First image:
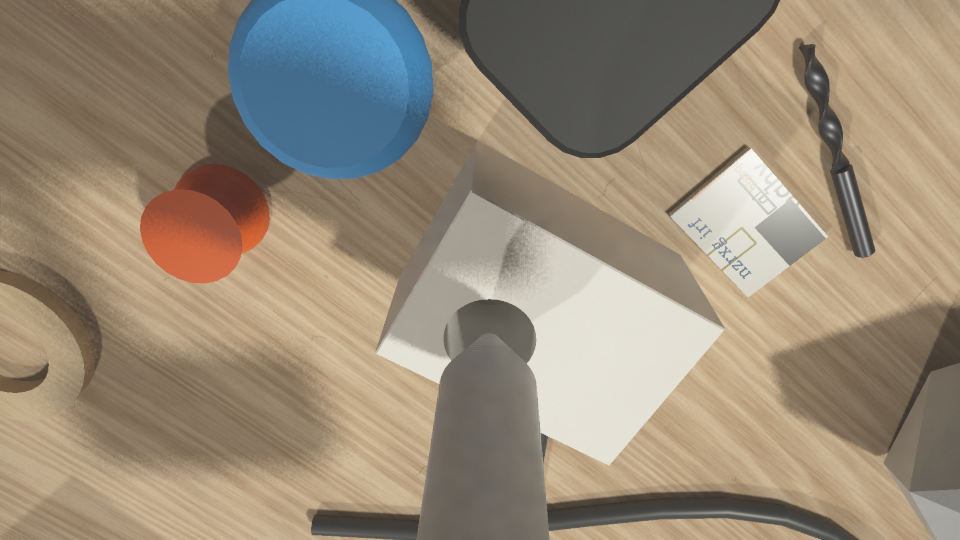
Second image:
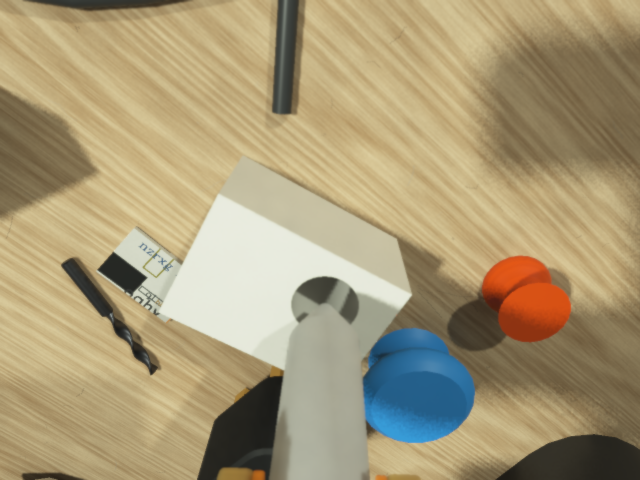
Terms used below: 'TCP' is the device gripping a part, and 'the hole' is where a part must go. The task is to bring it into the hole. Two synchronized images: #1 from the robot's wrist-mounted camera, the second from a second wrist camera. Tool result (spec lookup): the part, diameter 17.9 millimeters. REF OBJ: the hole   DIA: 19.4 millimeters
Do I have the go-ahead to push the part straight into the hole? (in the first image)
Yes. It's lined up and straight, so slide it straight in.
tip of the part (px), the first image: (489, 342)
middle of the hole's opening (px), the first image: (489, 340)
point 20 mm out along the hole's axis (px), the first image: (488, 398)
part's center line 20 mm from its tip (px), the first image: (487, 401)
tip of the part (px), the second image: (325, 310)
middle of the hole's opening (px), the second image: (324, 305)
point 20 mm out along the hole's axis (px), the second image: (323, 350)
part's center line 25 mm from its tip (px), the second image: (323, 369)
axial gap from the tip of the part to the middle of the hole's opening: 1.5 mm
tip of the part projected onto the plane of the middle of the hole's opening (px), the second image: (325, 307)
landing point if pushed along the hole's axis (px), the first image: (489, 338)
